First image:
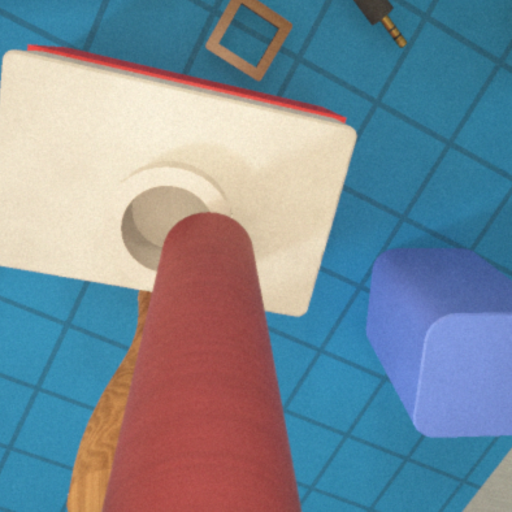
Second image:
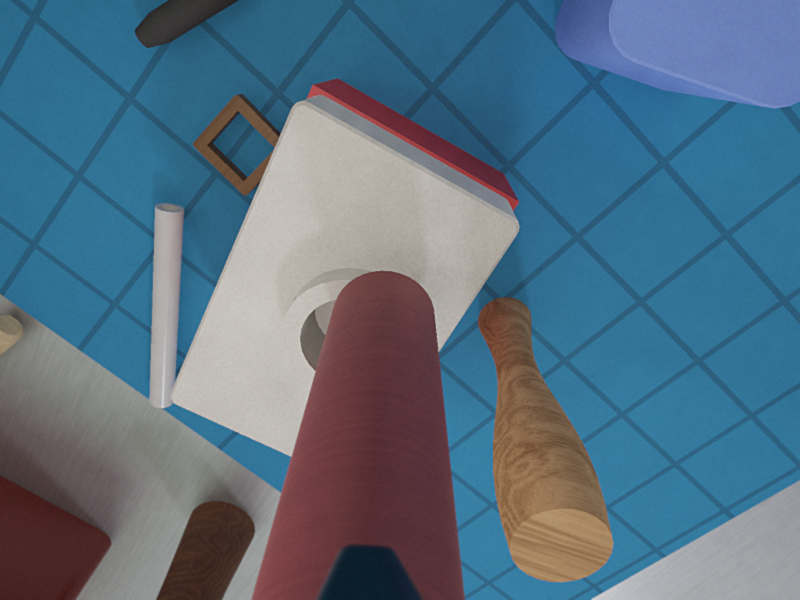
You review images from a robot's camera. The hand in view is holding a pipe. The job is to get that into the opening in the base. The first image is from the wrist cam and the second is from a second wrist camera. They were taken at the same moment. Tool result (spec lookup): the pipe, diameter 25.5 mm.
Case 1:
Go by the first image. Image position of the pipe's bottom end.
(208, 254)

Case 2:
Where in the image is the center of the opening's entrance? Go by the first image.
(168, 230)

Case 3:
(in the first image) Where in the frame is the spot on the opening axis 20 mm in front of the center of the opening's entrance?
(160, 258)

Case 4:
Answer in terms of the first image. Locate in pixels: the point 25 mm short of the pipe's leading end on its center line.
(207, 300)

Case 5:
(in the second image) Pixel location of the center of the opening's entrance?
(348, 343)

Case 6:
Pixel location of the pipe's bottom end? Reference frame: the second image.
(383, 318)

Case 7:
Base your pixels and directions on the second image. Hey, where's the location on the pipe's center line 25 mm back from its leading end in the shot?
(379, 372)

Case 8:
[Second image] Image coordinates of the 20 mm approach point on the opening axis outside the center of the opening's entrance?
(335, 386)

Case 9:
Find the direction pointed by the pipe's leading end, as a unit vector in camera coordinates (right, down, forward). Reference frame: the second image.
[0.01, -0.42, 0.91]

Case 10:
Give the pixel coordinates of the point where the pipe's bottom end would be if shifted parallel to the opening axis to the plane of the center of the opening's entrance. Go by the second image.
(384, 314)

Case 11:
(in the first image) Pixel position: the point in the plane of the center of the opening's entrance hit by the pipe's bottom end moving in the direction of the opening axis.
(208, 252)

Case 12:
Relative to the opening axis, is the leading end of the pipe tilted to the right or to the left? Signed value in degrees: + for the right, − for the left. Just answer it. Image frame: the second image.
-3

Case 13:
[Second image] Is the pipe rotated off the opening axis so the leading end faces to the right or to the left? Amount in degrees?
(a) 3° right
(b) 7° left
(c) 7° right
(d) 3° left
d

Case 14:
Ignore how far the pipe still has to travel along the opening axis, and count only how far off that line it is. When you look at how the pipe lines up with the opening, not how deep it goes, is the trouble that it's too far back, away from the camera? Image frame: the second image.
No
